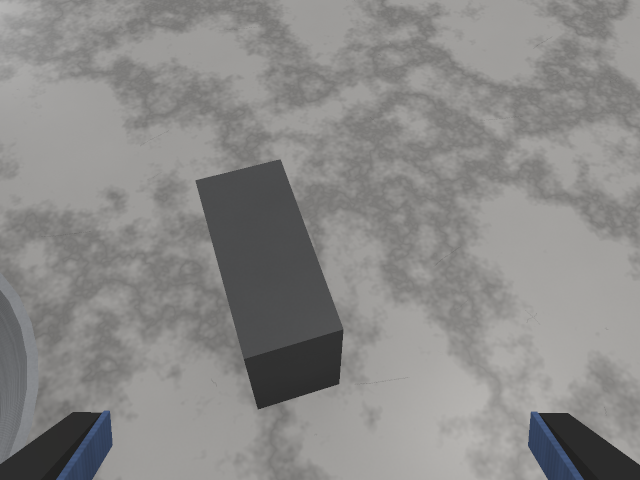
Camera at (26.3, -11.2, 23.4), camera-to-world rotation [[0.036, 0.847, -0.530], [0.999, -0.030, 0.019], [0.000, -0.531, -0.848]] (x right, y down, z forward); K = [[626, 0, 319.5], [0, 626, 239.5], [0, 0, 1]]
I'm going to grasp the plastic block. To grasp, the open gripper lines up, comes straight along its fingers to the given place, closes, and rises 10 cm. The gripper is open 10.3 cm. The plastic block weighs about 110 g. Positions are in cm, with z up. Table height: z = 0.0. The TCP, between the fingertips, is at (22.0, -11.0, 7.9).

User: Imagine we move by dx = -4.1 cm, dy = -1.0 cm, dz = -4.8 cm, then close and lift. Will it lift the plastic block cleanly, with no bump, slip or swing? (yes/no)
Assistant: yes

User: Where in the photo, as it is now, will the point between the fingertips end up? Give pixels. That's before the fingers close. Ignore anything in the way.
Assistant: (286, 349)

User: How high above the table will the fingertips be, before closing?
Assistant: 3.0 cm

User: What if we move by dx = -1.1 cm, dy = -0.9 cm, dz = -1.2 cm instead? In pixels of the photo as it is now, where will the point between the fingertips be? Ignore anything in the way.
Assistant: (285, 399)

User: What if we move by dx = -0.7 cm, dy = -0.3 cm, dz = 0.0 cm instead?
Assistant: (309, 402)

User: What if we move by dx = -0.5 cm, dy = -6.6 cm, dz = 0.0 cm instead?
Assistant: (53, 418)

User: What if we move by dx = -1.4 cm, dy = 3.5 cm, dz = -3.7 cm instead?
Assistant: (430, 411)
